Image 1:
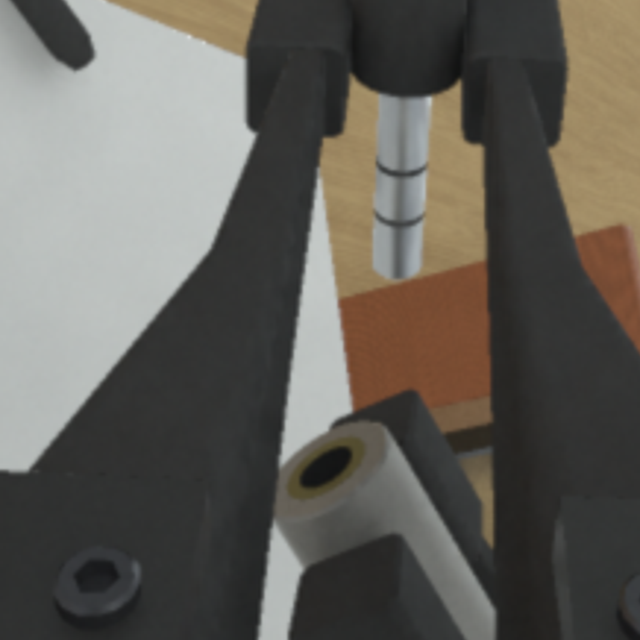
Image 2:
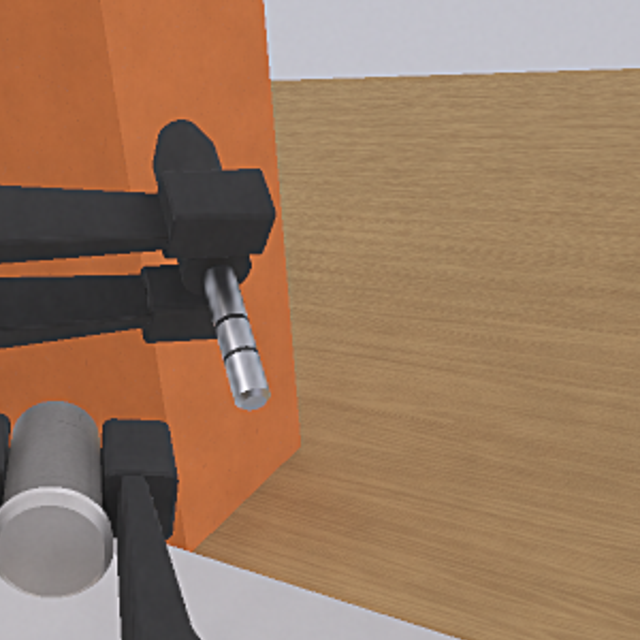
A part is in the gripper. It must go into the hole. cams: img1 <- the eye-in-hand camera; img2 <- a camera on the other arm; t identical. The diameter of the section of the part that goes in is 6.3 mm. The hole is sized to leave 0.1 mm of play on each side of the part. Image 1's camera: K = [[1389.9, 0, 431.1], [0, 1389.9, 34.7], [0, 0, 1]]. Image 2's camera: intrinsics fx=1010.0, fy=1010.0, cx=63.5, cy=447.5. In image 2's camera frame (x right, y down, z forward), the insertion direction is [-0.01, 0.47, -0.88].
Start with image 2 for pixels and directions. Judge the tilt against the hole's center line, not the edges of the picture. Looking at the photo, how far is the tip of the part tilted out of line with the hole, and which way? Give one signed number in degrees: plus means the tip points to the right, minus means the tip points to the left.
3°
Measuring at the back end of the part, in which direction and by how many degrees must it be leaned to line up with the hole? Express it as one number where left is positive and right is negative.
-3°
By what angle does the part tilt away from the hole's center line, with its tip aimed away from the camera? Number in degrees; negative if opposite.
32
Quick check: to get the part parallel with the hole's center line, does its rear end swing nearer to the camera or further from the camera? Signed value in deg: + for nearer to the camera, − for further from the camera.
-32
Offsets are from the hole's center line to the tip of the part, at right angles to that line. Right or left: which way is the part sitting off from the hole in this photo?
right
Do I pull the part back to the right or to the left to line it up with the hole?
left
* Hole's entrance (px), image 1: (326, 467)
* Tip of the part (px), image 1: (396, 269)
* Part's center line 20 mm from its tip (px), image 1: (402, 140)
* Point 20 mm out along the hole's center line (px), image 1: (236, 320)
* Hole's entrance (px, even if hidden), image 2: (55, 439)
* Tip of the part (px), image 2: (254, 403)
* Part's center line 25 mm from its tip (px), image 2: (222, 292)
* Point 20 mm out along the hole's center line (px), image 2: (57, 392)
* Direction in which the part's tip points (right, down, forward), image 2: [0.14, 0.84, -0.52]
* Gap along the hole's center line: 3 mm
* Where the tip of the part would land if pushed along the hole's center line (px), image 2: (256, 410)
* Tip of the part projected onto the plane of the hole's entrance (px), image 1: (406, 288)
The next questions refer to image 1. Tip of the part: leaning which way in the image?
Left
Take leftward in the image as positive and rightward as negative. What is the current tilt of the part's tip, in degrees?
24°
